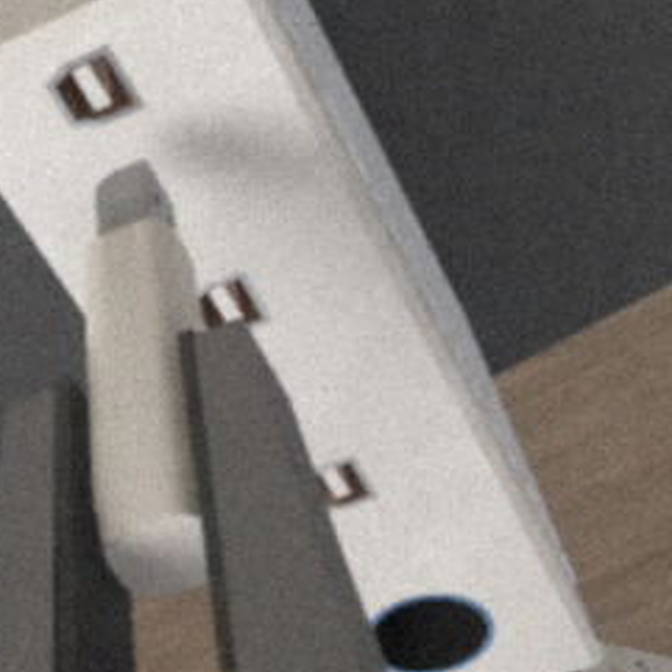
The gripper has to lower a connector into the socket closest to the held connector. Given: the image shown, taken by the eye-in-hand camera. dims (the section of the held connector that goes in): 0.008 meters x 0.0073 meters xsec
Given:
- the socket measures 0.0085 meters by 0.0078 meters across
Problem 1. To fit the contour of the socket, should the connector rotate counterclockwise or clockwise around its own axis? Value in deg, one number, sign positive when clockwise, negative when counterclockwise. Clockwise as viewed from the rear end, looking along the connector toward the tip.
-1
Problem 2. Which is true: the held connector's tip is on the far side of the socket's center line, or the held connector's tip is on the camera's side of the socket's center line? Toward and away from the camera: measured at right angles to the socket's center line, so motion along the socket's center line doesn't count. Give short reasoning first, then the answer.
Tip at [131, 192], socket at [92, 91]
Gap along the axis ≈ 11.3 mm
Pushed straight in, it lands at [126, 137]
Its miss has a component of 48.2 px away from the camera
Scale that way ≈ 6.61 px/mm
Offset = 48.2 / 6.61 = 7.3 mm
Answer: far side
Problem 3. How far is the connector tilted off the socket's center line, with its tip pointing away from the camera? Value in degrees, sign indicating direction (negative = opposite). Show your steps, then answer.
If it were straight, the connector would be seen about 38° from end-on
It's seen about 38° from end-on
Its rear end leans 38 - 38 = 0°
Answer: 0
